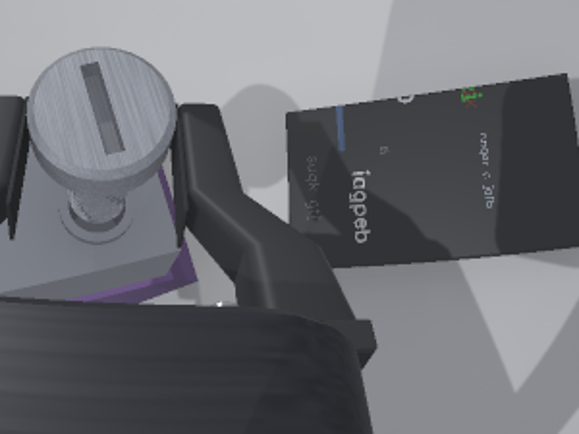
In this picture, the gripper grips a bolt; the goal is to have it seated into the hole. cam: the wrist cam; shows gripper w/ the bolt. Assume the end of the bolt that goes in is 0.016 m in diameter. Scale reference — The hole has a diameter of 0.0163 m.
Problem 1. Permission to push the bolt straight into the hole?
Yes. It's lined up and straight, so guide it straight in.
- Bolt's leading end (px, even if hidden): [97, 197]
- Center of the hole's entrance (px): [97, 205]
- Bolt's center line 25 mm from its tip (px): [99, 161]
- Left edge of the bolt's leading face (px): [71, 194]
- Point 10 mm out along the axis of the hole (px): [98, 193]
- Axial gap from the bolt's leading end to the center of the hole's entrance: 7.0 mm
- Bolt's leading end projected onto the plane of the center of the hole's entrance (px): [96, 205]
